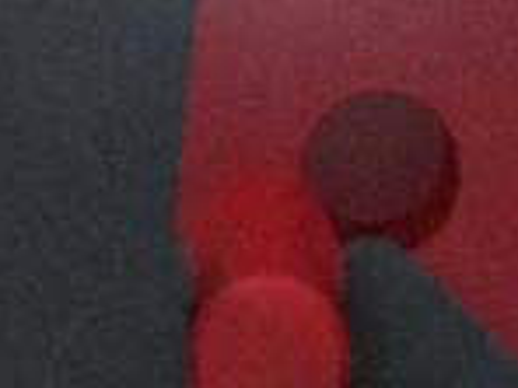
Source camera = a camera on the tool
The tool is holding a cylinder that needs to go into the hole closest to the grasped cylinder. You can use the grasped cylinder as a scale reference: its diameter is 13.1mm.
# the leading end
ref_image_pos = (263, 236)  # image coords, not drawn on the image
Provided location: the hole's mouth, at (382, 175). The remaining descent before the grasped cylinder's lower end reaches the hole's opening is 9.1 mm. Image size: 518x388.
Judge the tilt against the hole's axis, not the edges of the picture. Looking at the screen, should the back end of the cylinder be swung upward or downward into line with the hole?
upward
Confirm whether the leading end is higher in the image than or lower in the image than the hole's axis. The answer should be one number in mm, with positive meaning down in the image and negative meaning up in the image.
+4.2
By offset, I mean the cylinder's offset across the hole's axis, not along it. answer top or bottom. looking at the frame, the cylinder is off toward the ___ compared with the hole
bottom
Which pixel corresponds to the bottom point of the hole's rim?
(383, 256)
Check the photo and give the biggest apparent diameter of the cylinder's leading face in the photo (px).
118
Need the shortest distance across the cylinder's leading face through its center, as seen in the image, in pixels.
115
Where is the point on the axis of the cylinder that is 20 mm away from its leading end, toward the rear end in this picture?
(265, 296)
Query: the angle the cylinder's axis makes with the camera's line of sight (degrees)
14
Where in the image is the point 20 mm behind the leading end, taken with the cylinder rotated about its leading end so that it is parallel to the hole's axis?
(268, 287)
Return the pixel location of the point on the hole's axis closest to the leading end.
(389, 193)
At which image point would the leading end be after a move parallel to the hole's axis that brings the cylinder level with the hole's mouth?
(261, 216)
